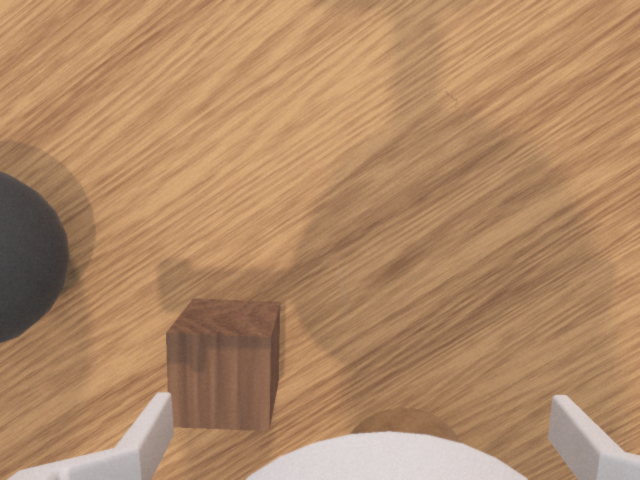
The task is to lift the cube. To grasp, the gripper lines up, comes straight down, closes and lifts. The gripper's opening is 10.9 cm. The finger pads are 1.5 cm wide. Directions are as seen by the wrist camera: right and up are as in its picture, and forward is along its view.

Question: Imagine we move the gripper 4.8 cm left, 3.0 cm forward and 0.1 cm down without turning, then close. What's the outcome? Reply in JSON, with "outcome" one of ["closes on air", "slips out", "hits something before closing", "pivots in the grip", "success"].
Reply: {"outcome": "closes on air"}

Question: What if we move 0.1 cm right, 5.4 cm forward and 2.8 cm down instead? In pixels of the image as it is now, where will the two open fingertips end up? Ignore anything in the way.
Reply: (215, 437) and (490, 439)

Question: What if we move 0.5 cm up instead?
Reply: (172, 398) and (550, 401)

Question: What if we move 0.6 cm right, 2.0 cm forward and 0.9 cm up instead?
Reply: (208, 366) and (541, 368)

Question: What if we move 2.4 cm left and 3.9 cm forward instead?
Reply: (137, 378) and (434, 380)
